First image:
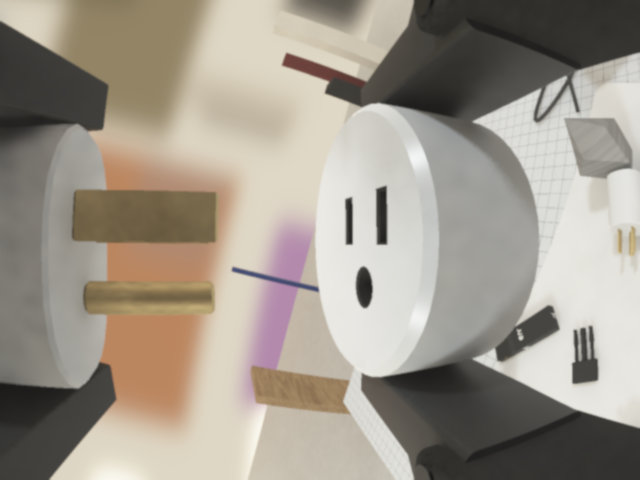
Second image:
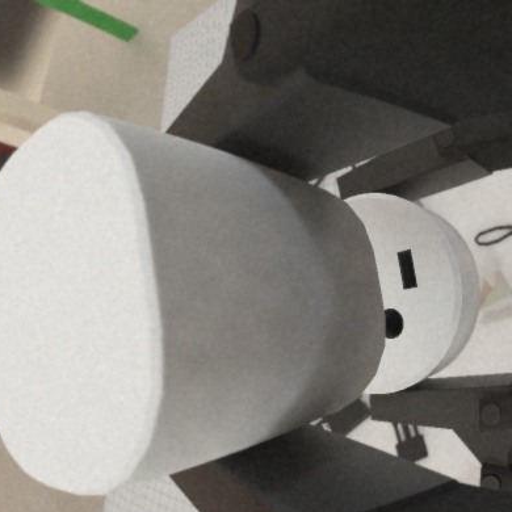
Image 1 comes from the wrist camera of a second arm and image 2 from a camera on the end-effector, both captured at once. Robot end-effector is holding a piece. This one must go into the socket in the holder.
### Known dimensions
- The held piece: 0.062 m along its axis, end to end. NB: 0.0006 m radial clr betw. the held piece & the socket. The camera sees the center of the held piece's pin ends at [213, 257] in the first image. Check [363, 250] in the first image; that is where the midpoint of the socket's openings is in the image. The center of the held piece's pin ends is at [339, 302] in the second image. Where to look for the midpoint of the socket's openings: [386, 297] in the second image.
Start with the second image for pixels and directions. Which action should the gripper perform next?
Tilt the piece's back end 4 deg further from the camera, pivoting on its leading end. Shift the piece 1 mm toward the top of the picture. Then slide it straight in.
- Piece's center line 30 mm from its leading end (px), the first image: [19, 255]
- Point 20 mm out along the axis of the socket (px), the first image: [236, 251]
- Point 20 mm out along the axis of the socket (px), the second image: [346, 299]
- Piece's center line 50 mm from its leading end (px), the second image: [137, 304]
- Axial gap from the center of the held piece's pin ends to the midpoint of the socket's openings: 23 mm
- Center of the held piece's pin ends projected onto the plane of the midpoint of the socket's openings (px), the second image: [388, 300]
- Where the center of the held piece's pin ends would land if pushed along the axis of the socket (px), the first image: [364, 255]
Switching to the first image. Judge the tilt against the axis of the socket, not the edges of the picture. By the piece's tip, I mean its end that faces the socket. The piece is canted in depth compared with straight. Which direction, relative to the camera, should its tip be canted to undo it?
Toward the camera
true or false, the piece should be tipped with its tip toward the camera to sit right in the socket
true
